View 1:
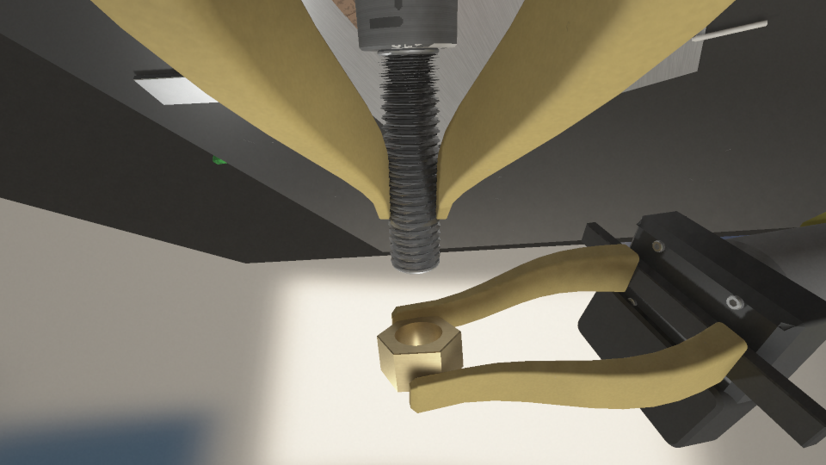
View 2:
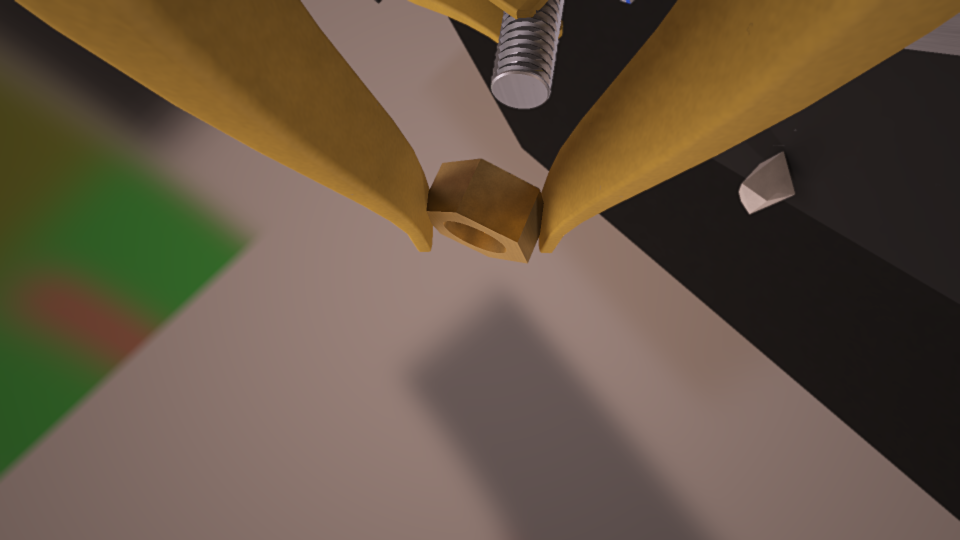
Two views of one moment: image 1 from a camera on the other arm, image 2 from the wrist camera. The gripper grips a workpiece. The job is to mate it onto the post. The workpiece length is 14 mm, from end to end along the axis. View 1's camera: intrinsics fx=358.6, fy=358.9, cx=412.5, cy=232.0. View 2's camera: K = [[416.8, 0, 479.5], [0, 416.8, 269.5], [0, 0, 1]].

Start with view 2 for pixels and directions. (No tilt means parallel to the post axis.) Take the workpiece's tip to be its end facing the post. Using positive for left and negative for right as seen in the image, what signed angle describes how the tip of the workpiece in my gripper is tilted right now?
-14°

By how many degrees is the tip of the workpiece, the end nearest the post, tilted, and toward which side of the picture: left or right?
14° to the right

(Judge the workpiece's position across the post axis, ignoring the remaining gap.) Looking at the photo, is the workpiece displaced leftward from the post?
Yes
